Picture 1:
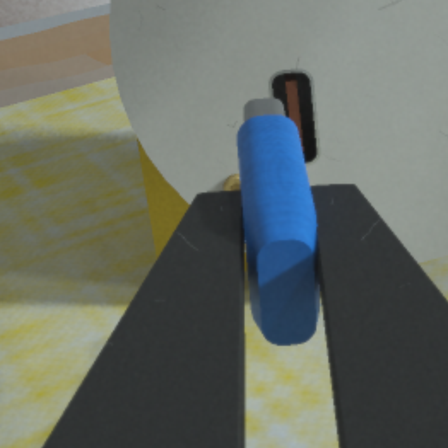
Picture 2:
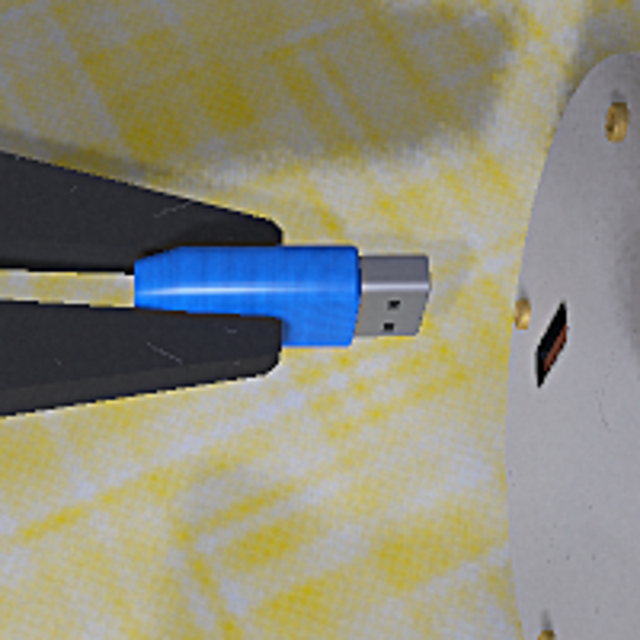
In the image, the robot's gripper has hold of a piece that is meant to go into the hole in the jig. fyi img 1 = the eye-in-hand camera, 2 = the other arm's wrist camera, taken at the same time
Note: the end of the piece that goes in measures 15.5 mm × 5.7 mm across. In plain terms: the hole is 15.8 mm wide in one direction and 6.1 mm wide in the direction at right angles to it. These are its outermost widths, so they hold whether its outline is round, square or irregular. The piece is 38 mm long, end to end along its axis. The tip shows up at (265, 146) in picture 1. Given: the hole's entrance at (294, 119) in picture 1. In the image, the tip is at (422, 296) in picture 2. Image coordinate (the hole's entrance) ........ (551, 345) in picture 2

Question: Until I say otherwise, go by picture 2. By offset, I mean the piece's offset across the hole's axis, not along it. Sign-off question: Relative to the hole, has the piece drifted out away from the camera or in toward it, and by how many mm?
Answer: In toward the camera, 0.7 mm
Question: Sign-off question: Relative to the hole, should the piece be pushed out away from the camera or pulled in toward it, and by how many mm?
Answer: Out away from the camera, 0.7 mm
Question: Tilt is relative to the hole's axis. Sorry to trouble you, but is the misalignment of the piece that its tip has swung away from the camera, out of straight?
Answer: No
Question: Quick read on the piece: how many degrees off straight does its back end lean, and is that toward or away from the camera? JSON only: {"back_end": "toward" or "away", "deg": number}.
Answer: {"back_end": "away", "deg": 2}
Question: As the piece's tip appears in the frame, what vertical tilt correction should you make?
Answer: Tip tilted down
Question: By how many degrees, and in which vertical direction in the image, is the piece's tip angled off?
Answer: 3° up
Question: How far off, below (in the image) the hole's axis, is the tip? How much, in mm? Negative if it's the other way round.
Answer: -5.7
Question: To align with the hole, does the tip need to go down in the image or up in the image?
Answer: down
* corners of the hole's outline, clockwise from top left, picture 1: (270, 74), (309, 70), (318, 161), (281, 165)
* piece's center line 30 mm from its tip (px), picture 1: (281, 257)
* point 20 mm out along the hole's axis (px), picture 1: (300, 171)
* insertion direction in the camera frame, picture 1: [-0.03, -0.38, 0.93]
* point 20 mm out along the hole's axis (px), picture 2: (401, 338)
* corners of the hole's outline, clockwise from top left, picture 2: (564, 296), (568, 338), (538, 391), (535, 352)
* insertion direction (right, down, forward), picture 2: [1.00, 0.05, 0.00]
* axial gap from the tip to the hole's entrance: 17.7 mm
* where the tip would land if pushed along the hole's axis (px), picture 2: (554, 302)
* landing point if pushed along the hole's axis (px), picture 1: (263, 102)
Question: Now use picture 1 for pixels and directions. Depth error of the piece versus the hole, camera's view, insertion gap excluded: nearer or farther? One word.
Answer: nearer
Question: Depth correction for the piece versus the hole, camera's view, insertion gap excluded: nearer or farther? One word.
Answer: farther
